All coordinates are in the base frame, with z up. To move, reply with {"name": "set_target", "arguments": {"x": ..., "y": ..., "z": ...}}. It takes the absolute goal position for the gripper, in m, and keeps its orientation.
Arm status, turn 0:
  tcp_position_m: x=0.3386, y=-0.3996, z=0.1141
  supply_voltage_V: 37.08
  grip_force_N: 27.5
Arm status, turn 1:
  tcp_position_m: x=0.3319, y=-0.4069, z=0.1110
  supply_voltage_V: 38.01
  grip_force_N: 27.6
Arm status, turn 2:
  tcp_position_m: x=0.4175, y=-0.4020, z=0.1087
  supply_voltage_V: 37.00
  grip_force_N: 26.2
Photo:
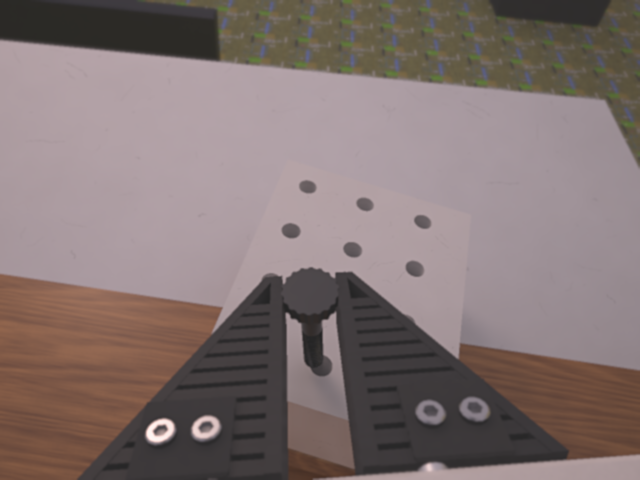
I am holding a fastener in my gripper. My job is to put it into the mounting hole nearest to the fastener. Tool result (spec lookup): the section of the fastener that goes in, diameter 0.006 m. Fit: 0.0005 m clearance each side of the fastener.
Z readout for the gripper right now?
0.1087
